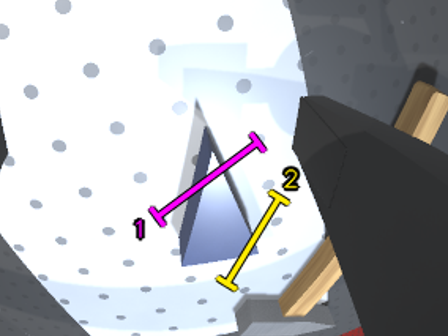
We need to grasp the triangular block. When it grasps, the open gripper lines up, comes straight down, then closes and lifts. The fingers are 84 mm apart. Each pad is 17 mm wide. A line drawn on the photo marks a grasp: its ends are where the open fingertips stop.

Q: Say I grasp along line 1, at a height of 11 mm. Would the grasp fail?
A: No
